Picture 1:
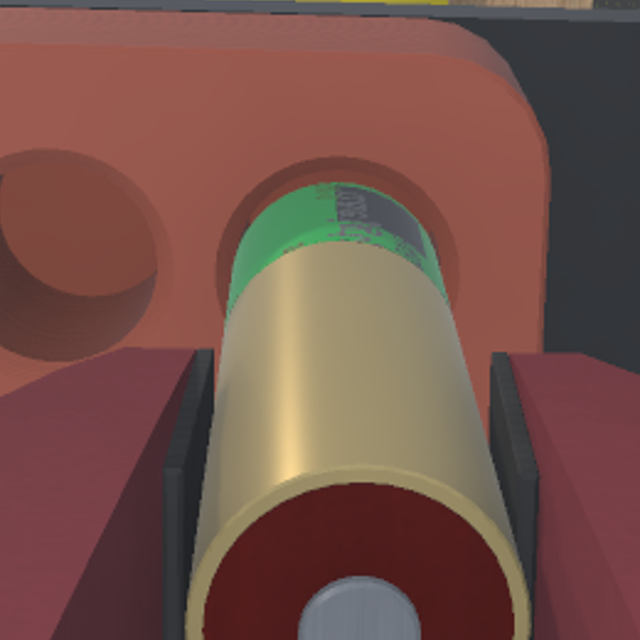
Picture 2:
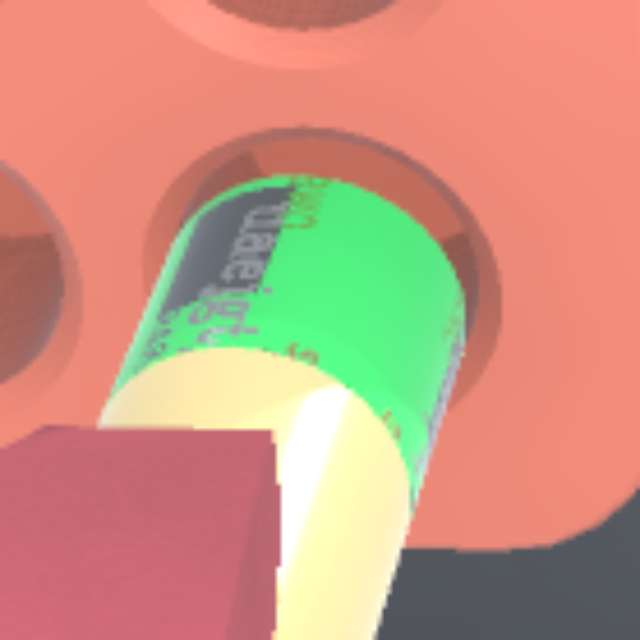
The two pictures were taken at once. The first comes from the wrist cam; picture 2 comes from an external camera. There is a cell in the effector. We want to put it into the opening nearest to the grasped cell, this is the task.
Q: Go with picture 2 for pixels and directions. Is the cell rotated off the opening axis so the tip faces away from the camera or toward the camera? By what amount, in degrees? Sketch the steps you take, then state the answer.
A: Tip at [315, 306]
10 mm back along its center line: [285, 387]
If it were straight, that would be at [287, 382]
The difference has a component of 4.7 px away from the camera
At about 12.57 px/mm, that's 4.7 / 12.57 = 0.4 mm
Its rear end leans asin(0.4 / 10) = 2° that way, so its tip points toward the camera
=> toward, 2°
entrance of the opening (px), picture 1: [337, 275]
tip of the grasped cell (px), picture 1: [335, 282]
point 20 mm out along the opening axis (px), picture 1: [334, 338]
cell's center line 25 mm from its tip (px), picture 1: [341, 368]
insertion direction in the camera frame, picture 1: [0.00, -0.18, 0.98]
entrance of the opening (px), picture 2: [321, 290]
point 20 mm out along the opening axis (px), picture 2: [264, 444]
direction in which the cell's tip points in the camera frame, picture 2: [0.17, -0.64, 0.75]
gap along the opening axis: 2.4 mm
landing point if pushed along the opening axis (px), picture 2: [321, 288]
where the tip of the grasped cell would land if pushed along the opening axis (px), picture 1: [336, 275]

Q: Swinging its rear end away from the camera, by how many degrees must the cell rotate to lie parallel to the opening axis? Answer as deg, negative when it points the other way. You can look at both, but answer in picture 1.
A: -1

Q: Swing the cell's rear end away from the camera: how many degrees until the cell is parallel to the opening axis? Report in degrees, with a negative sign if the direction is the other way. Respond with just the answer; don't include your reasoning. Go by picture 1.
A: -1
